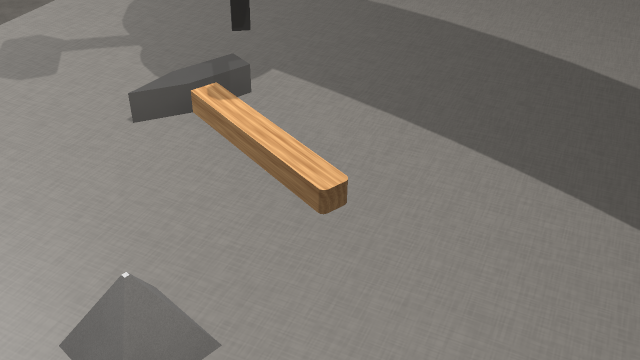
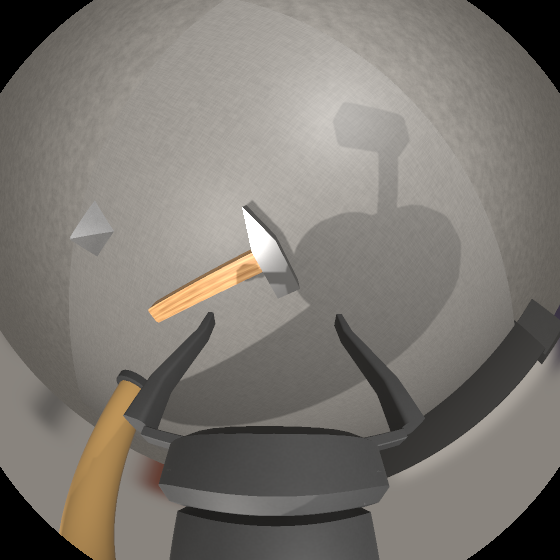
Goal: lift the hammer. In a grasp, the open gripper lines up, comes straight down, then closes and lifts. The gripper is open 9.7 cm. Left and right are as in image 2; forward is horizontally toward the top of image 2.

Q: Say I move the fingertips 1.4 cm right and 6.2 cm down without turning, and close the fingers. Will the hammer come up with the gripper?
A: No.
